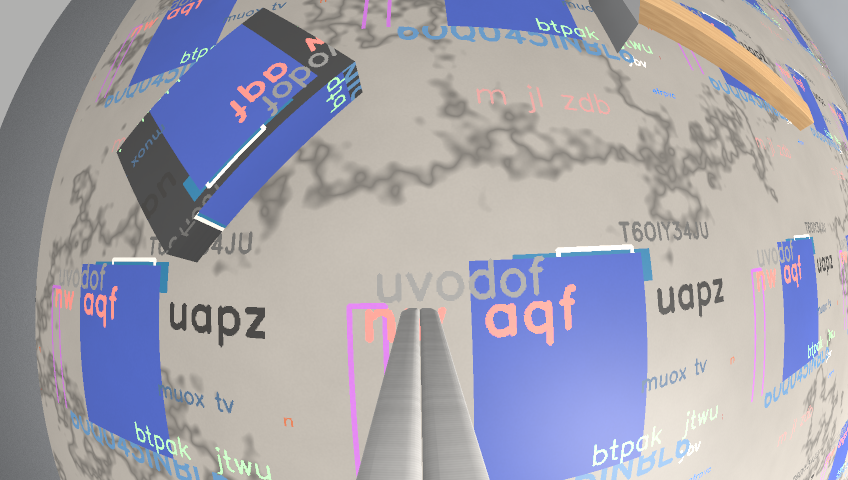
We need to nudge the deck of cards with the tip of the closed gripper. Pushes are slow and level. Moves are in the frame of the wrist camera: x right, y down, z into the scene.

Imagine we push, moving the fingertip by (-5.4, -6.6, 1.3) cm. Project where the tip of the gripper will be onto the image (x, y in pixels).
(264, 104)

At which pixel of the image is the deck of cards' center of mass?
(223, 117)

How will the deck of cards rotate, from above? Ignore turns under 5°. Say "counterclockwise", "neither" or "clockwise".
counterclockwise
